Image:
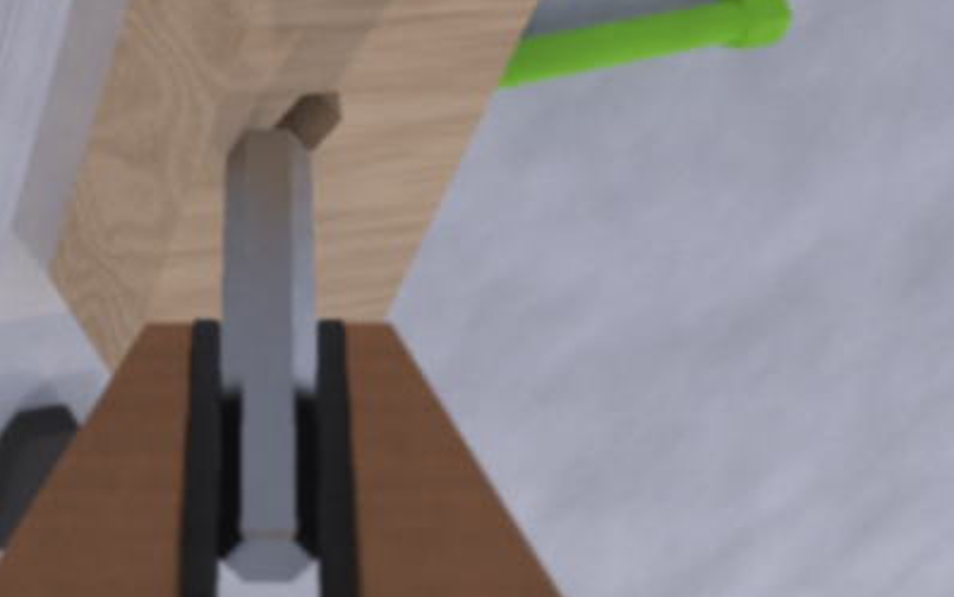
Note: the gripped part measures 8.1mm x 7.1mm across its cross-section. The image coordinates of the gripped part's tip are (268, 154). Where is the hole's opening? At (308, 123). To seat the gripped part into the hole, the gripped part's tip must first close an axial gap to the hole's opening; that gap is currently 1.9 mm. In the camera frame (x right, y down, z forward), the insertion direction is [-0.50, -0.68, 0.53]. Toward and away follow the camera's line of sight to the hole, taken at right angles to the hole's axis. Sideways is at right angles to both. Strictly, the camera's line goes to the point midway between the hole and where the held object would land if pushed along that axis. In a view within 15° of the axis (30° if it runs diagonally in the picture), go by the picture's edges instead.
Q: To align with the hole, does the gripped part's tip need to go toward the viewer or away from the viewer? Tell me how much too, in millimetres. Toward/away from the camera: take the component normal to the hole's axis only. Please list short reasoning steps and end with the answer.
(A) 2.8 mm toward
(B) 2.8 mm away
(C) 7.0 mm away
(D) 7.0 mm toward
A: Tip at (268, 154), hole at (308, 123)
Gap along the axis ≈ 1.9 mm
Pushed straight in, it lands at (258, 141)
Its miss has a component of 17.6 px toward the viewer
Scale that way ≈ 6.33 px/mm
Offset = 17.6 / 6.33 = 2.8 mm
Answer: B

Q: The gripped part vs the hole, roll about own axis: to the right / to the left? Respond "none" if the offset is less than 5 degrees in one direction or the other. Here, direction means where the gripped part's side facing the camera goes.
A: Left

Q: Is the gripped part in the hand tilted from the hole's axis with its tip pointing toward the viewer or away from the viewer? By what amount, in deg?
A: 17 degrees away

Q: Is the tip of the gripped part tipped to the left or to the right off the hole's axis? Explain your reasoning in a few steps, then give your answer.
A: Tip at (268, 154)
30 mm back along its center line: (268, 404)
If it were straight, that would be at (445, 376)
The difference has a component of 151.9 px to the left
At about 11.95 px/mm, that's 151.9 / 11.95 = 12.7 mm
Its tail end leans asin(12.7 / 30) = 25° that way, so its tip points to the right
Answer: Right

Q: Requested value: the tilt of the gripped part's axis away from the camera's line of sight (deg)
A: 43
